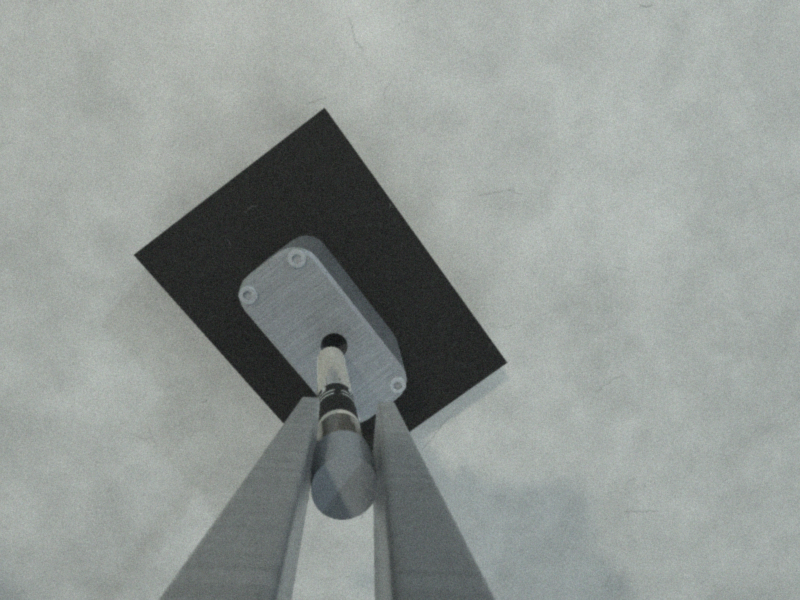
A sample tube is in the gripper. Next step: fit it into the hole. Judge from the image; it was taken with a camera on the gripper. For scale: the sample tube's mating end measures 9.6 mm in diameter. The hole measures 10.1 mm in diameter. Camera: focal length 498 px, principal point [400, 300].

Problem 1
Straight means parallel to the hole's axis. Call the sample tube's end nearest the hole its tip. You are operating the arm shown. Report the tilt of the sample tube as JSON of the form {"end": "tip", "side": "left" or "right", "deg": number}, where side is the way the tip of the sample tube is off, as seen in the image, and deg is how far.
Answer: {"end": "tip", "side": "left", "deg": 3.5}

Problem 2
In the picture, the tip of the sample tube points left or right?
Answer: left

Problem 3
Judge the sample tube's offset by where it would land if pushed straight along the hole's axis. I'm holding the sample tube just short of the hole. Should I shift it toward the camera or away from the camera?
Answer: I should shift it toward the camera.

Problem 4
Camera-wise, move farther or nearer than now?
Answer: Nearer

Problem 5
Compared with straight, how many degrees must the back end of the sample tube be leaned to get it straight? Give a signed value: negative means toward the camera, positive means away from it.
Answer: +6.6°

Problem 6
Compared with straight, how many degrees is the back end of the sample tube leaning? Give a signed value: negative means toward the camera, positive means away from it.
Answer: -6.6°
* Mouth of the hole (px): [334, 346]
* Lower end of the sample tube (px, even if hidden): [330, 359]
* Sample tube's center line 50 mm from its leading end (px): [335, 405]
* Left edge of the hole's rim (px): [320, 344]
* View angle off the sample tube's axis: 13.7 degrees
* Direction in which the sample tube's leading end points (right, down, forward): [-0.16, -0.12, 0.98]
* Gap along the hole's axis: 10.0 mm
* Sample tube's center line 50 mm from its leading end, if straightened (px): [321, 425]
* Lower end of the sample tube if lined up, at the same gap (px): [332, 354]
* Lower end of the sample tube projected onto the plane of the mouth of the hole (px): [332, 350]
